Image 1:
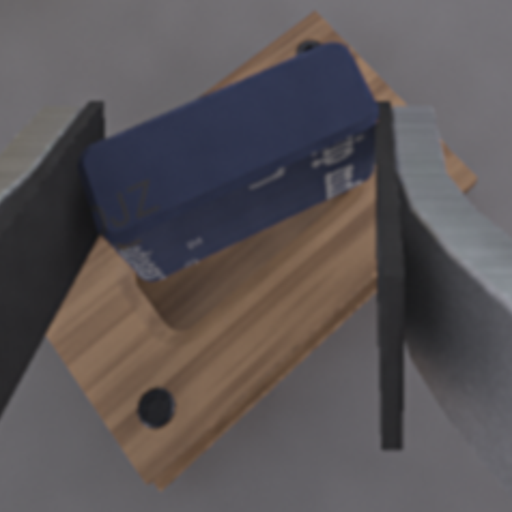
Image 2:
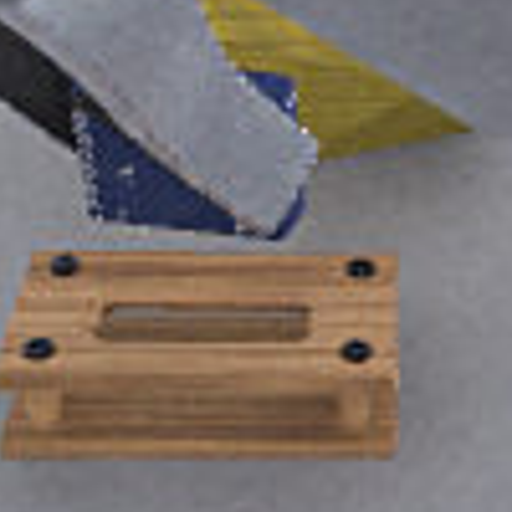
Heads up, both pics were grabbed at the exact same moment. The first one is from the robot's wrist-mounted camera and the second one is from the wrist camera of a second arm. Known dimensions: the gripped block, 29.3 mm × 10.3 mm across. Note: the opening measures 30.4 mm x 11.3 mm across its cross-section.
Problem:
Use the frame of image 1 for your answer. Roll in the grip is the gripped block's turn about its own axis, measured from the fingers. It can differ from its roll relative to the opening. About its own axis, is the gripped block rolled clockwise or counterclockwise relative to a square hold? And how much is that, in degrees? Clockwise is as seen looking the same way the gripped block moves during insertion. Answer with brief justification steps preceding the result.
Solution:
Across its leading end, its midline runs from [135, 243] to [355, 141]
Square in the fingers, that would run from [129, 190] to [367, 191]
So it's rolled about 26° counterclockwise
=> counterclockwise, 26 degrees

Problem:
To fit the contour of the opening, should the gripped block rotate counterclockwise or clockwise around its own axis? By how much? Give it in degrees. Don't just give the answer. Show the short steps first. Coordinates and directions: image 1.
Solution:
Across its leading end, its midline runs from [135, 243] to [355, 141]
Matched to the opening, that would run from [151, 272] to [338, 115]
So it's rolled about 16° clockwise
=> counterclockwise, 16 degrees

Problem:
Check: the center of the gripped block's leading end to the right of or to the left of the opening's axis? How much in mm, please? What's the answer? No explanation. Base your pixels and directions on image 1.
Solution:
right, 1.2 mm

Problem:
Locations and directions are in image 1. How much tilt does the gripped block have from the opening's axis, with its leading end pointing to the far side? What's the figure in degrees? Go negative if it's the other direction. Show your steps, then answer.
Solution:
Leading end at [248, 190]
20 mm back along its center line: [230, 136]
If it were straight, that would be at [236, 125]
The difference has a component of 9.1 px to the near side
At about 9.42 px/mm, that's 9.1 / 9.42 = 1.0 mm
Its tail end leans asin(1.0 / 20) = 3° that way, so its leading end points to the far side
=> 3

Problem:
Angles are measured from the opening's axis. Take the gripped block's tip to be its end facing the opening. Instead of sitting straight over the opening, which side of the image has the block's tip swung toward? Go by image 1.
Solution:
Right

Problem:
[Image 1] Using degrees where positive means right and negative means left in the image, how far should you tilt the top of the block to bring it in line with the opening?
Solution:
2°

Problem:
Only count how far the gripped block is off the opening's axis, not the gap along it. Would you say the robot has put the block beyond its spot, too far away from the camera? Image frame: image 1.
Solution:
No
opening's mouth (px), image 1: [244, 222]
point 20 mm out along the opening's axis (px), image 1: [233, 171]
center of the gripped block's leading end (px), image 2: [198, 215]
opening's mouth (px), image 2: [203, 314]
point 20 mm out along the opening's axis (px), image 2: [196, 191]
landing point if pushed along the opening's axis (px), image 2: [204, 322]
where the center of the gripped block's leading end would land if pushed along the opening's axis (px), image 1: [256, 233]
